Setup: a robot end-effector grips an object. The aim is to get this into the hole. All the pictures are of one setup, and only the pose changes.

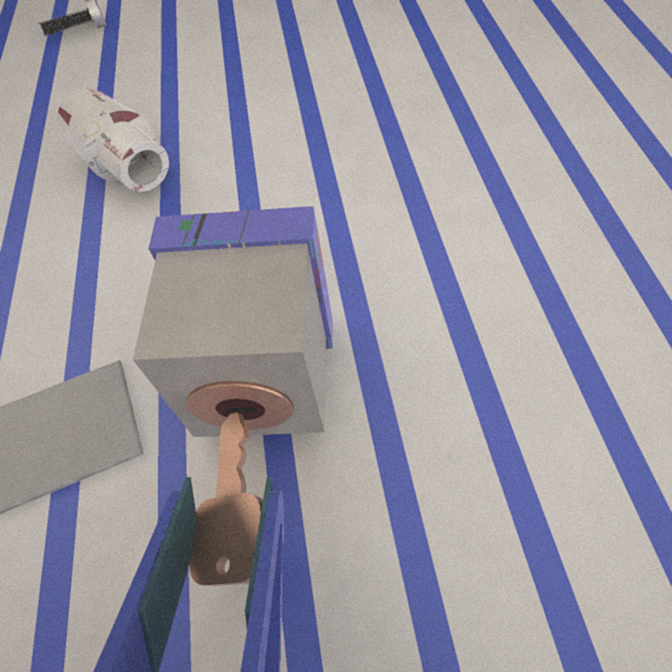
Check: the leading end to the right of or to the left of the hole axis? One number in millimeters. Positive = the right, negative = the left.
-1
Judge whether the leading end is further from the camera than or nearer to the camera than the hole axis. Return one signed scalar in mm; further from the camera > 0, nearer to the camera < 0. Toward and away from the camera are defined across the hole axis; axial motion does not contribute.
-3
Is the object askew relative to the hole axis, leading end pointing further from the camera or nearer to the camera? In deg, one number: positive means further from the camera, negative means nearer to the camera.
-4
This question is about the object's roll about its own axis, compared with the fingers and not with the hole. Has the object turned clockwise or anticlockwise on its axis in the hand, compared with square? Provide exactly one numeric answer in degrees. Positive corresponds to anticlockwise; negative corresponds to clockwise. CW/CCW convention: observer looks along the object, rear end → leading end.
28
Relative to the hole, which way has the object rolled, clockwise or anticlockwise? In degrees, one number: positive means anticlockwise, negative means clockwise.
22
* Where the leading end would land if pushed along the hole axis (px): (237, 404)
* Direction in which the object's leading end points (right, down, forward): [-0.03, -0.88, 0.48]

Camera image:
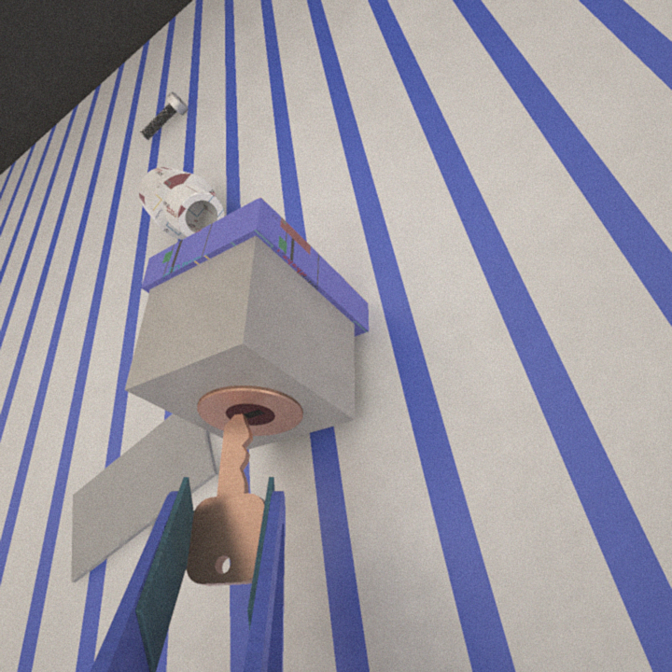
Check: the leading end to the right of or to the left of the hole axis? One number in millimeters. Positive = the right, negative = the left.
-3
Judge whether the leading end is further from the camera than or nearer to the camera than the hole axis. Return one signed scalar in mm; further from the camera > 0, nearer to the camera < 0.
-3
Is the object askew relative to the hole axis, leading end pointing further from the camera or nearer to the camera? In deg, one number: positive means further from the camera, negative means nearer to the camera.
-3
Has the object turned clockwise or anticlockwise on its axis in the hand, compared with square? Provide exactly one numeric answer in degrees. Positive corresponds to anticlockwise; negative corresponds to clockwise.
19
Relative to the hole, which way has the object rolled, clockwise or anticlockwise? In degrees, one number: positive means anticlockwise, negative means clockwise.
-14
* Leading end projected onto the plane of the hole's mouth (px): (241, 408)
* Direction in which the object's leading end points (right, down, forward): [0.00, -0.86, 0.51]

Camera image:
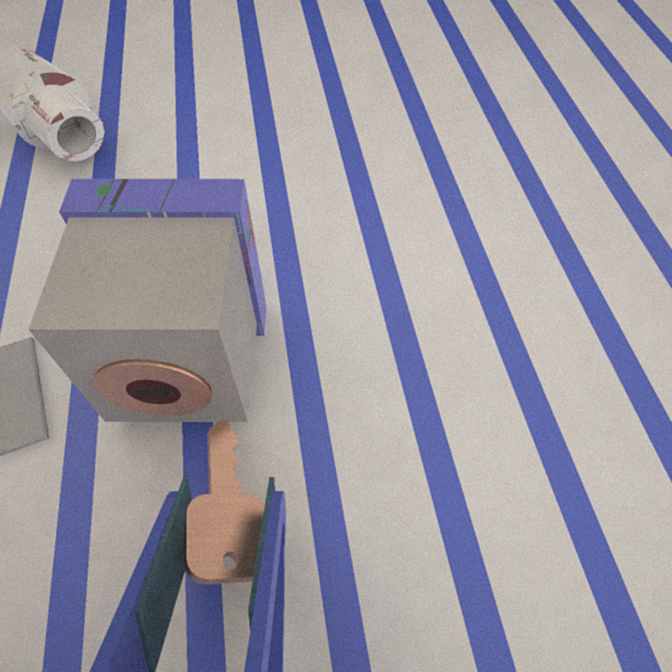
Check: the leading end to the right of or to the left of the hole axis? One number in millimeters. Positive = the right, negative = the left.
19
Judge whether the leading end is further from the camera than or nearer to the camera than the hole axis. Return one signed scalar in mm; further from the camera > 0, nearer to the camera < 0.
9
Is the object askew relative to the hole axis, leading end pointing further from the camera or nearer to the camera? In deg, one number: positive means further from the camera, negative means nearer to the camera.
8
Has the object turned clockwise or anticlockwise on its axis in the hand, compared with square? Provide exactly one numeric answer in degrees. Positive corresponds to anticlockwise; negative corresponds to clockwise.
-22
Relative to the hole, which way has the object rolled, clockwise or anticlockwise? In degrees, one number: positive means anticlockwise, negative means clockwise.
-23
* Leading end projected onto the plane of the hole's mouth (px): (223, 415)
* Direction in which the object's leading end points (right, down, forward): [-0.17, -0.76, 0.62]

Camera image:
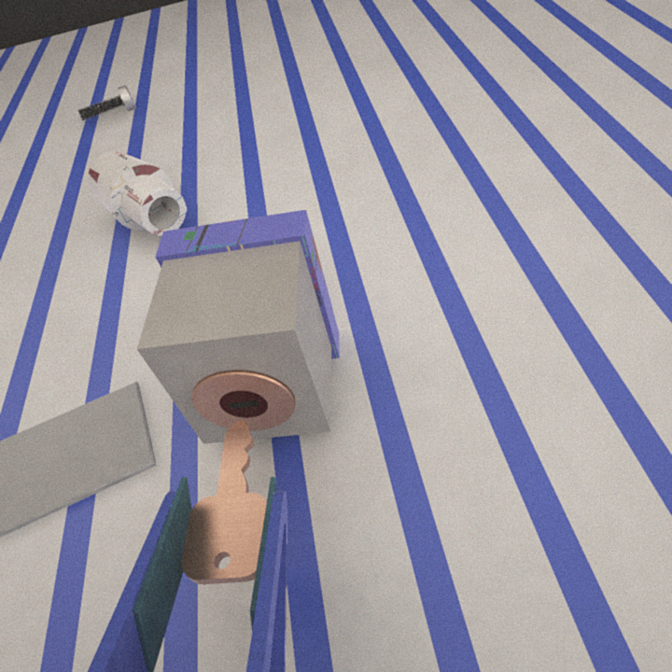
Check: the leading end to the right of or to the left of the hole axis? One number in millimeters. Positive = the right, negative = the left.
0
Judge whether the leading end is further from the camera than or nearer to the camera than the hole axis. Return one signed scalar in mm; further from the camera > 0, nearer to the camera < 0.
0
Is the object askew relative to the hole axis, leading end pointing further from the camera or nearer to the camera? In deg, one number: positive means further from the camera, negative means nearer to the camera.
0
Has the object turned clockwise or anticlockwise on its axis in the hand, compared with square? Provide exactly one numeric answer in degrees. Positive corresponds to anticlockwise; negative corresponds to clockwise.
10
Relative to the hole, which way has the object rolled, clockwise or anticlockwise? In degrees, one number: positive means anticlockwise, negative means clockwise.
0
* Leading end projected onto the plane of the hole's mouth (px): (244, 404)
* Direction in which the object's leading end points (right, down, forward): [0.00, -0.75, 0.66]

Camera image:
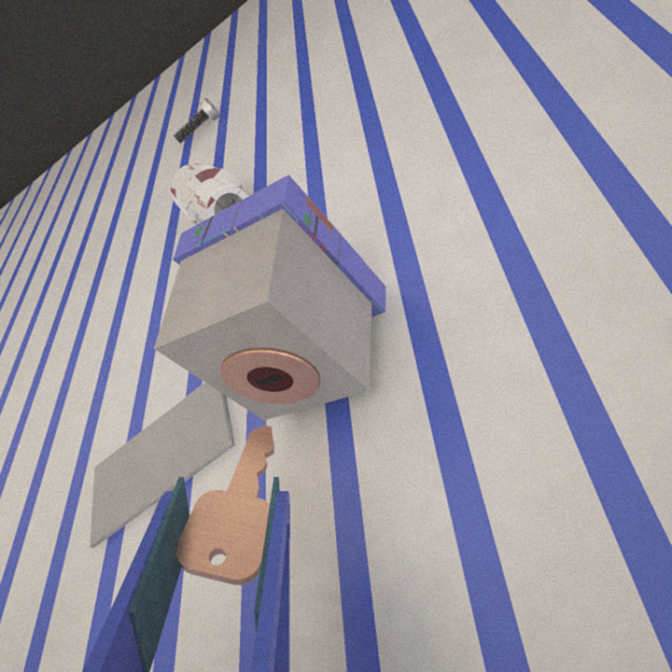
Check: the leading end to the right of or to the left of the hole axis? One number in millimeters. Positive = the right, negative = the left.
1
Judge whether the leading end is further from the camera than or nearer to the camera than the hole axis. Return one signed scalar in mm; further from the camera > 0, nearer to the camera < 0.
1
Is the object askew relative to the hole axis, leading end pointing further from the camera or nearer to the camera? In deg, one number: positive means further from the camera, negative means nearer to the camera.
7
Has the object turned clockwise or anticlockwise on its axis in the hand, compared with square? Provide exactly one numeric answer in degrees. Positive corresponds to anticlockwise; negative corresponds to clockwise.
-1
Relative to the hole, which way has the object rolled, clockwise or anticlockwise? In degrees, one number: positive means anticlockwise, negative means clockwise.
-34
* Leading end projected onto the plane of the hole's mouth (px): (274, 382)
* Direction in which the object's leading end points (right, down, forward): [0.22, -0.69, 0.69]

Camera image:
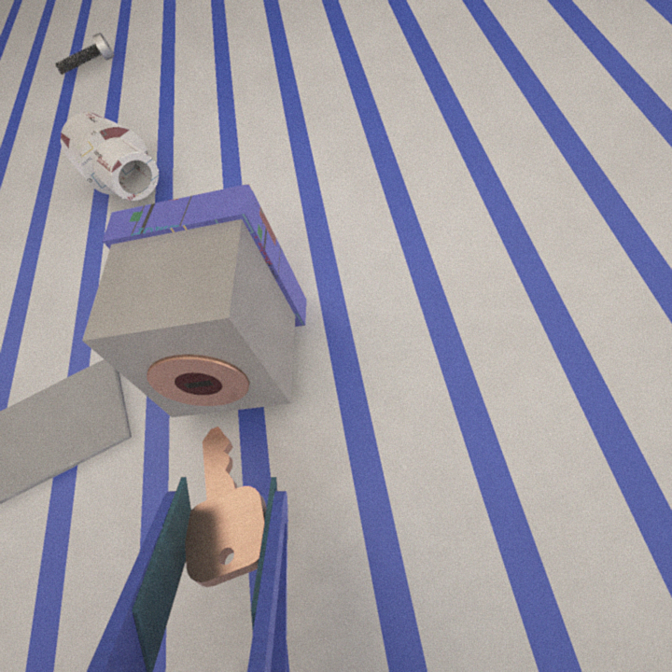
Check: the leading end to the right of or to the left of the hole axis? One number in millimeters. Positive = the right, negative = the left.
7
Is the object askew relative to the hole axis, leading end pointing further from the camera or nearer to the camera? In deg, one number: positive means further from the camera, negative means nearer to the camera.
16
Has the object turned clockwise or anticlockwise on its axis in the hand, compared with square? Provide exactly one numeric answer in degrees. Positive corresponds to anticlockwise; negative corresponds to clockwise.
18
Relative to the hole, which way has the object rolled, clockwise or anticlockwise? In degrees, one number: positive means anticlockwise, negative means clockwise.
2
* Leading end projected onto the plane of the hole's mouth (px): (222, 385)
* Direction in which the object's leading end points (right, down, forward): [-0.23, -0.67, 0.71]

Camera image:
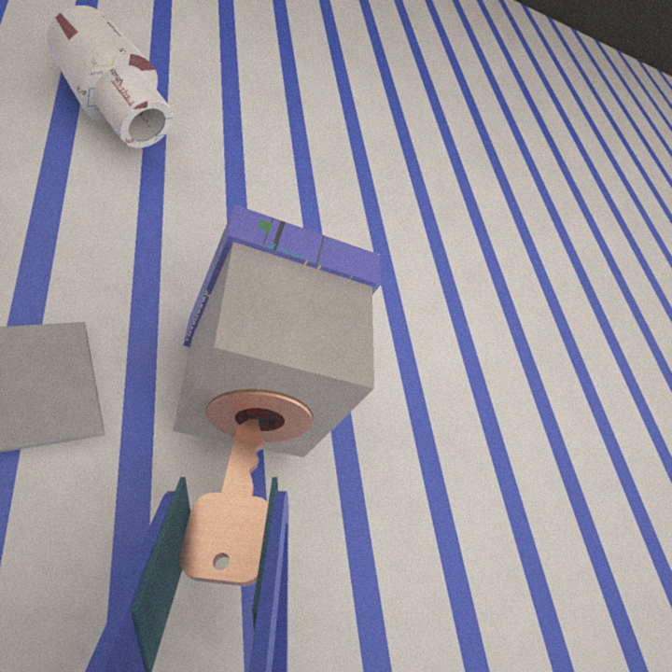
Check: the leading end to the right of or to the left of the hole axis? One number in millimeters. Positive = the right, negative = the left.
-2
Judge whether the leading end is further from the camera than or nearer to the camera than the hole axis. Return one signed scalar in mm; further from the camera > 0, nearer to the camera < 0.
1
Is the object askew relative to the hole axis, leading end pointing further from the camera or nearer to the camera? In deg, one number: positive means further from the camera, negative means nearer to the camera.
1
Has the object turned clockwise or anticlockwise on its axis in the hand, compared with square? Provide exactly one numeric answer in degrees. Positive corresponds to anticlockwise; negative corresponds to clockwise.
0
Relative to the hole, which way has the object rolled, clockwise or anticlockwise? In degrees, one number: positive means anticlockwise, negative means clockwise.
24
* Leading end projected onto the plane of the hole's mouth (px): (254, 420)
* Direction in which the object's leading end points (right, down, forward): [0.11, -0.78, 0.61]

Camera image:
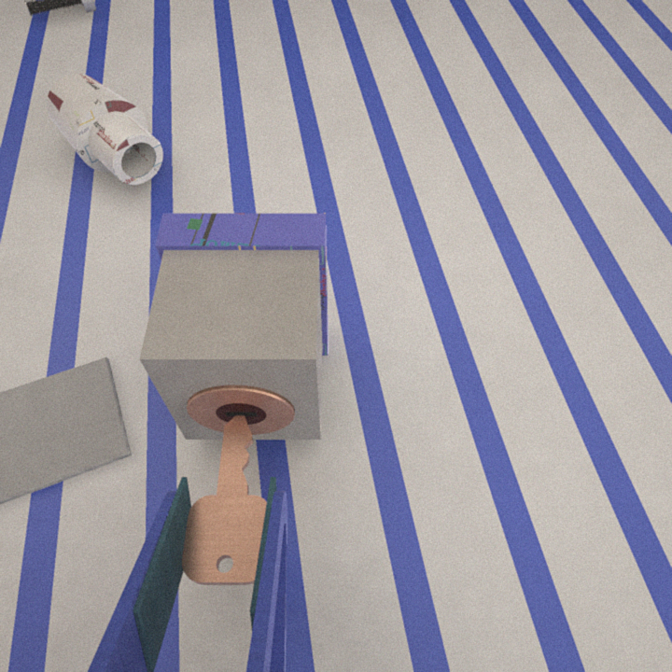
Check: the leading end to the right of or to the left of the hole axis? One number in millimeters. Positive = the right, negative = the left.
0
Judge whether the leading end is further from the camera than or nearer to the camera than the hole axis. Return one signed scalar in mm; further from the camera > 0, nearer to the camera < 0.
0
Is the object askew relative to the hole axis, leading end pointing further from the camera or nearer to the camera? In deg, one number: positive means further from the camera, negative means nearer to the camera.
0
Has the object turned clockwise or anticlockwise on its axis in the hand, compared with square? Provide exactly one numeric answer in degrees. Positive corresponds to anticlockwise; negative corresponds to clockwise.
0
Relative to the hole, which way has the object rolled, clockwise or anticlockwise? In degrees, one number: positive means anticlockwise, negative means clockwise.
0
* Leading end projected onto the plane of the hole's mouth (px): (241, 414)
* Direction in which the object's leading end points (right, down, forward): [0.00, -0.84, 0.55]
